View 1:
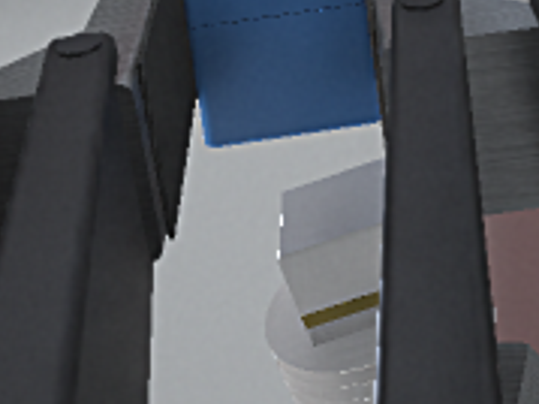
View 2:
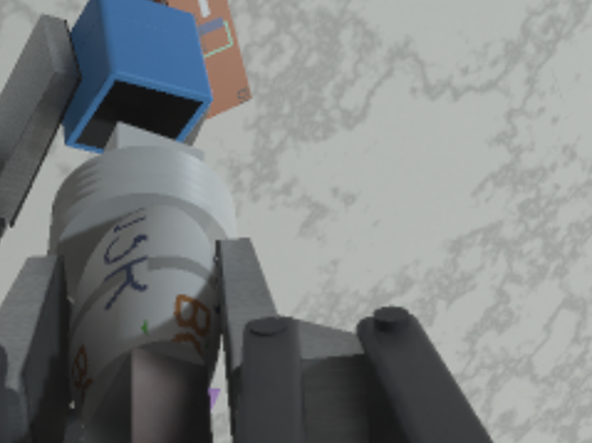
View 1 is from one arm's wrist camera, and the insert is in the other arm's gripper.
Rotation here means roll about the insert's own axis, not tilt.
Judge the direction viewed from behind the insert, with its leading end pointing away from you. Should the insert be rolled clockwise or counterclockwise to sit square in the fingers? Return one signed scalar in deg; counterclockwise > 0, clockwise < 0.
28
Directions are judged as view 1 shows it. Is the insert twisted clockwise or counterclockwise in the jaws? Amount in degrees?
counterclockwise, 28°
